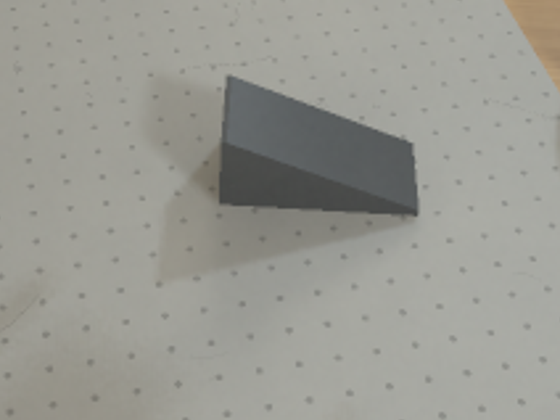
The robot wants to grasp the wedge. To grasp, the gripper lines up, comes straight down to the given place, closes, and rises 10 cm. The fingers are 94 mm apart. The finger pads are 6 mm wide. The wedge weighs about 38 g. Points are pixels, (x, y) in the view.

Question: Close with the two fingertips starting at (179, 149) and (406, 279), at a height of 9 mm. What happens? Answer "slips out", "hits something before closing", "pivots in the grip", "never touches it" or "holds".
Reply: slips out
